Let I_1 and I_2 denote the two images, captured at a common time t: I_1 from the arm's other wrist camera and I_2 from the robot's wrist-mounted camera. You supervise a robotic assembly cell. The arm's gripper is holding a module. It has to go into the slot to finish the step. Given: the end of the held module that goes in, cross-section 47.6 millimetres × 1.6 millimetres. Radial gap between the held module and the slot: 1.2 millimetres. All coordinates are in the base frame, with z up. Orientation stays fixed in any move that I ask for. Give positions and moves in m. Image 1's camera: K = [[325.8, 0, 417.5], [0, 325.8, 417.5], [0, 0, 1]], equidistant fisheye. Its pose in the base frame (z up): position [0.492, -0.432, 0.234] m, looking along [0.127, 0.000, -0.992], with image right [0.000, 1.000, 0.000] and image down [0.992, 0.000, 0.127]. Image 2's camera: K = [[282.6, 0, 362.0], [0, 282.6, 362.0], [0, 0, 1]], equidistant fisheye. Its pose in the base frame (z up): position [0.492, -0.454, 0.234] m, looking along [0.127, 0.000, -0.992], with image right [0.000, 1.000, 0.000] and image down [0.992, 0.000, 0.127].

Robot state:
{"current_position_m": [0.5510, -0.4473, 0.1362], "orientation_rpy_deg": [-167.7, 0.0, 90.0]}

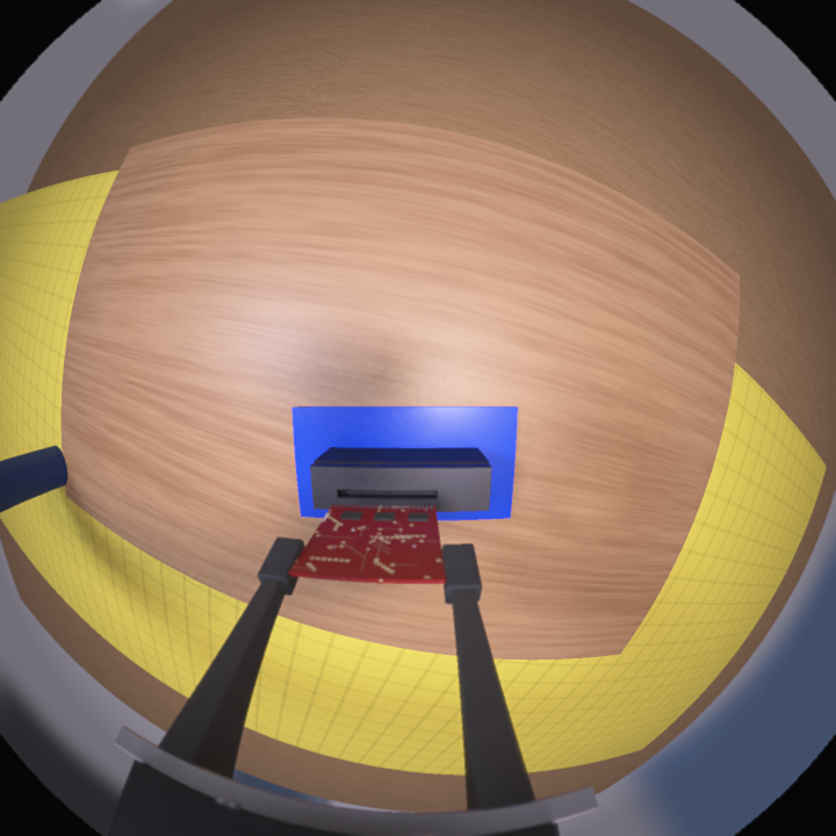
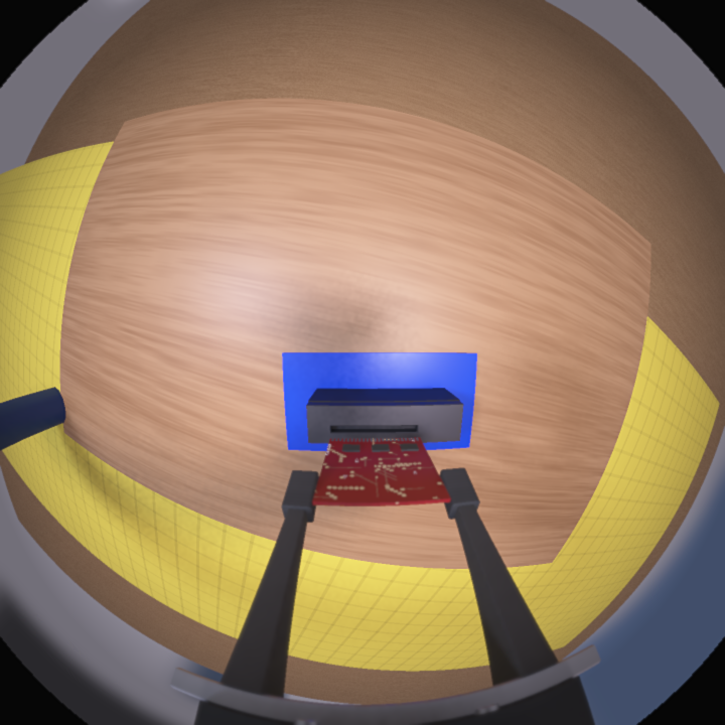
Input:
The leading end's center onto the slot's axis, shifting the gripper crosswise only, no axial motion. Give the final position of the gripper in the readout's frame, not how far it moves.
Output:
[0.5505, -0.4473, 0.1362]
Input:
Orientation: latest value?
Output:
[-167.7, 0.0, 90.0]
